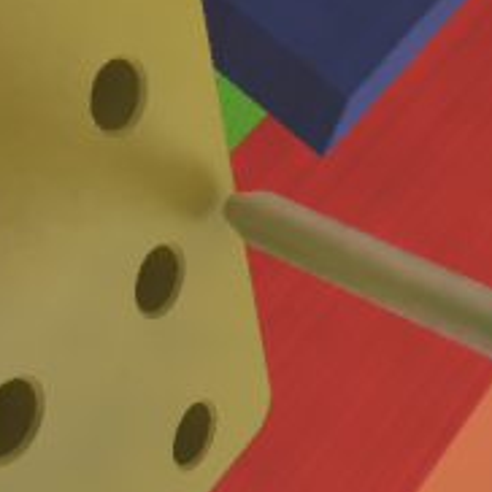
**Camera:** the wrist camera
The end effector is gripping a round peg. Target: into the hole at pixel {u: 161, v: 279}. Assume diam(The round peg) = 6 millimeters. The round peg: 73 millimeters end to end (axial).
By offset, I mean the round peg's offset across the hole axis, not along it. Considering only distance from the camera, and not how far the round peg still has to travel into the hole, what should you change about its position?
Move it closer to the camera
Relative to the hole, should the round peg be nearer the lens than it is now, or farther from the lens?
Nearer
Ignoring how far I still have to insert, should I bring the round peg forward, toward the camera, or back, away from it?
I should bring it forward.
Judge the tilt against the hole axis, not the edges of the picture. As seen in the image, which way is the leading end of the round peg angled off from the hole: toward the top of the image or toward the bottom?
top
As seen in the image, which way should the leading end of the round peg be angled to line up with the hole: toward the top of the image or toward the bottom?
bottom
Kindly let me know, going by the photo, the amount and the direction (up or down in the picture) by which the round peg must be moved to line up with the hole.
Down, 9 mm
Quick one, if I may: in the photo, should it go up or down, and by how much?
Down, 9 mm
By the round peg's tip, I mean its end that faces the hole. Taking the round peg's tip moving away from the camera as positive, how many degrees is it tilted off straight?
-6°
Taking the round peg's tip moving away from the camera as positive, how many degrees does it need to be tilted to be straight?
6°
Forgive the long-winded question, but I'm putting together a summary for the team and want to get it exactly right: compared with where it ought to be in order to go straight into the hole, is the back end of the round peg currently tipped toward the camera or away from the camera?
Away
